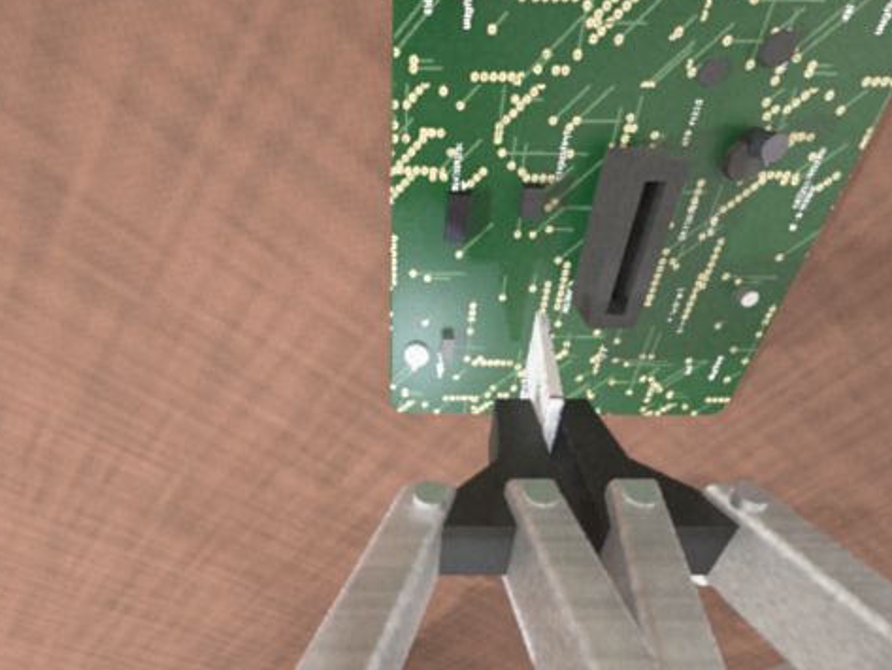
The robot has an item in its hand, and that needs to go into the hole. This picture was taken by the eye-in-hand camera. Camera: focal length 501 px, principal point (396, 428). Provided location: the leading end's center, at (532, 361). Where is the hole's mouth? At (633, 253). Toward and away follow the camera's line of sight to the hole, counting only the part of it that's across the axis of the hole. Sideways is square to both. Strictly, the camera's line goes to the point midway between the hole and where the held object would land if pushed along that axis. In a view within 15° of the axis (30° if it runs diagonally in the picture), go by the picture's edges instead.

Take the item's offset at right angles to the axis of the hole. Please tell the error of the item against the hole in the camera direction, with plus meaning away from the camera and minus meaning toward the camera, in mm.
+8.3 mm
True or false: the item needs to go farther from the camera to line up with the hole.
False
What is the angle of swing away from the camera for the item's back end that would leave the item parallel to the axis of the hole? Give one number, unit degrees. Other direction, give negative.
6
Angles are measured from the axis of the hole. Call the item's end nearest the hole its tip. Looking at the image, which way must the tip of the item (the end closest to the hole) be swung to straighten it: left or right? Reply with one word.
left
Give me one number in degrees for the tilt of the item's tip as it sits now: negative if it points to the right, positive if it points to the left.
-7°
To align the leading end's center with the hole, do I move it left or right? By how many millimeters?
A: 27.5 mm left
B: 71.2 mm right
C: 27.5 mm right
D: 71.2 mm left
C
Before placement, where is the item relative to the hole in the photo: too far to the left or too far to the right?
It's too far to the left.
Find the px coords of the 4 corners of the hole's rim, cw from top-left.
(644, 181), (667, 181), (624, 314), (605, 314)
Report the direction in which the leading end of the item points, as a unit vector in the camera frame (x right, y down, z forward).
[0.15, -0.62, 0.77]
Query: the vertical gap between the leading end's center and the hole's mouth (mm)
1.2 mm
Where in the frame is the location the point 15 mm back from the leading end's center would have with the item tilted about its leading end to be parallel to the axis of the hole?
(548, 401)
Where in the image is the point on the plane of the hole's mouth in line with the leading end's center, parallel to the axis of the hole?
(531, 359)
